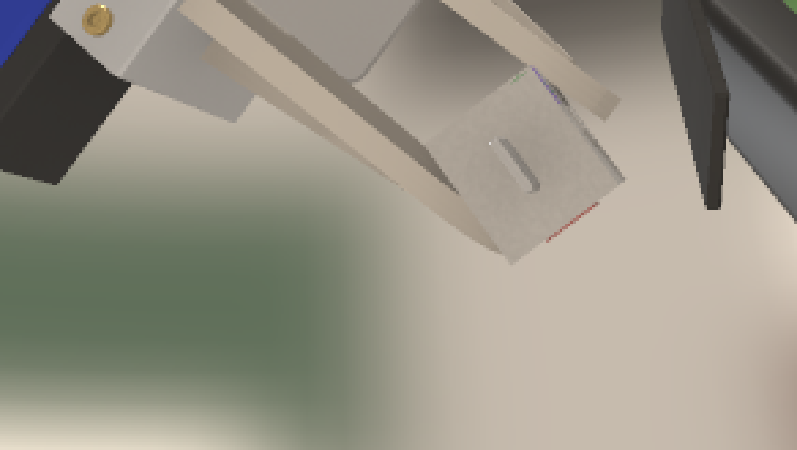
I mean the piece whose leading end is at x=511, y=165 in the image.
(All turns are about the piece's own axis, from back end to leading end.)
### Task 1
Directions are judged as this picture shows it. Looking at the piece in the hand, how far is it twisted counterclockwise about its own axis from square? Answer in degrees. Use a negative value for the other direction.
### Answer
-17
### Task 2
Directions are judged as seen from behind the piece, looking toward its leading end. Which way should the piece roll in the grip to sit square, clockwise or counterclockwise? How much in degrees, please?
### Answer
Clockwise, 17°
